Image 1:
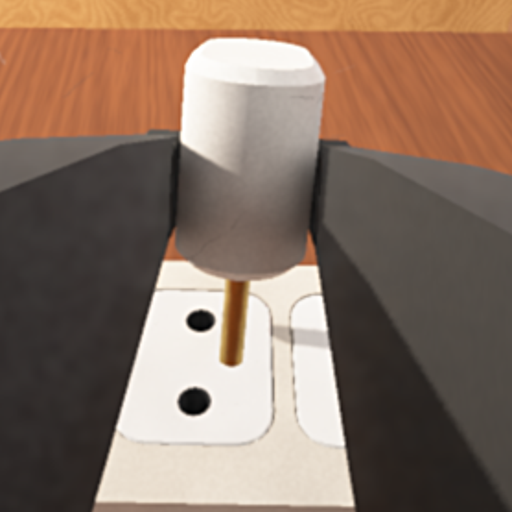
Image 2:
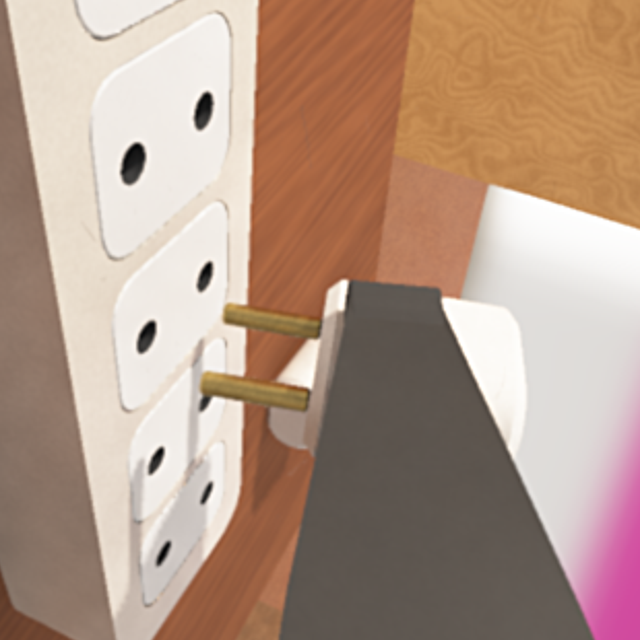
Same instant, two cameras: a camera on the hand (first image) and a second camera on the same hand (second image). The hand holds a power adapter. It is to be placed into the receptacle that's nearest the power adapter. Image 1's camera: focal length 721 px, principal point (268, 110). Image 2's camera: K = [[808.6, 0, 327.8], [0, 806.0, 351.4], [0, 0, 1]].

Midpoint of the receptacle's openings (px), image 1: (197, 358)
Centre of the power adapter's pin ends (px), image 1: (232, 333)
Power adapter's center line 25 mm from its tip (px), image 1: (243, 208)
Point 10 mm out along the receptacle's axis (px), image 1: (198, 322)
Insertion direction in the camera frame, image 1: [-0.07, 0.85, 0.52]
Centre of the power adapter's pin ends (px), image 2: (213, 345)
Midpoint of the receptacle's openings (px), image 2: (177, 305)
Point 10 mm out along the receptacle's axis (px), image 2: (227, 324)
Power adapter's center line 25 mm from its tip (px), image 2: (350, 369)
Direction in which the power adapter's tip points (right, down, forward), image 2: [-0.99, -0.17, -0.01]
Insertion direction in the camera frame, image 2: [-0.91, -0.35, 0.24]
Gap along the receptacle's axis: 7.1 mm
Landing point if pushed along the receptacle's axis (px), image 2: (178, 332)
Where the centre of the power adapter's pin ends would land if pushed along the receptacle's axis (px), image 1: (231, 359)
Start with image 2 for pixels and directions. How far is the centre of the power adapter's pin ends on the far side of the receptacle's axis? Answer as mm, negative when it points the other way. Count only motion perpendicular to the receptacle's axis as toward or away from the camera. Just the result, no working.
4.7
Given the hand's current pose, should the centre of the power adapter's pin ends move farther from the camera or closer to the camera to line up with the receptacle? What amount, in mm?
4.7 mm closer
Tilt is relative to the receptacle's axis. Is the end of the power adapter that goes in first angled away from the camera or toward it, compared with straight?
toward
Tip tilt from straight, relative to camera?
14° toward the camera.
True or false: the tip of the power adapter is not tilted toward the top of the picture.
True
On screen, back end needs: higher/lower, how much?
Lower, 12°
